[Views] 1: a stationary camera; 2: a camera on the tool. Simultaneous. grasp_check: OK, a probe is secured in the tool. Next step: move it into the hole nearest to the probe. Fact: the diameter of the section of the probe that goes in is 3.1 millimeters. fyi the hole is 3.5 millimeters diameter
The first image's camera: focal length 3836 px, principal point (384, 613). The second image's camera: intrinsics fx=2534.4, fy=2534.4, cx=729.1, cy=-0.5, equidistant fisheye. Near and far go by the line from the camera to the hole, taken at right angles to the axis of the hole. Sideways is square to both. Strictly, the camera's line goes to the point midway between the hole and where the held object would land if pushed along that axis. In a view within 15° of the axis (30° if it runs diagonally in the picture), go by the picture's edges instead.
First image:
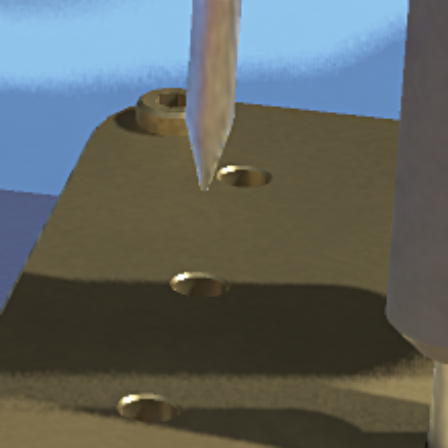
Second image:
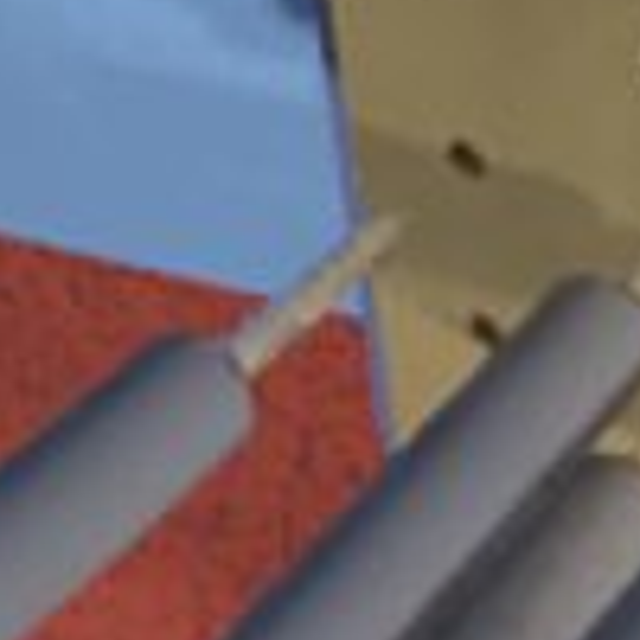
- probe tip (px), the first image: (204, 189)
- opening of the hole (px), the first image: (200, 284)
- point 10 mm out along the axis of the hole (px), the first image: (206, 143)
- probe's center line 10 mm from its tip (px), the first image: (214, 39)
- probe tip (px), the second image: (410, 212)
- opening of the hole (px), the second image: (465, 159)
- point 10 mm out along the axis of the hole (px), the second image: (383, 238)
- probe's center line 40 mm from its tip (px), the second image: (35, 528)
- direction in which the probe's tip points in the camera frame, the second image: [0.53, -0.46, 0.71]
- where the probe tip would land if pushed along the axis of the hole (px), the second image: (465, 159)
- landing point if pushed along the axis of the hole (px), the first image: (199, 284)
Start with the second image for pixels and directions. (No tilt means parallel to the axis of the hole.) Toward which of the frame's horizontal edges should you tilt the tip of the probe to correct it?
Toward the top edge
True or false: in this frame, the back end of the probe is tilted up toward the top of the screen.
True
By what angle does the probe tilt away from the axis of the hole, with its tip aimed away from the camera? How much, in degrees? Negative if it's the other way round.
5
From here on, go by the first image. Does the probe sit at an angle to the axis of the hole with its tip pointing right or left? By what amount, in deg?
left, 1°
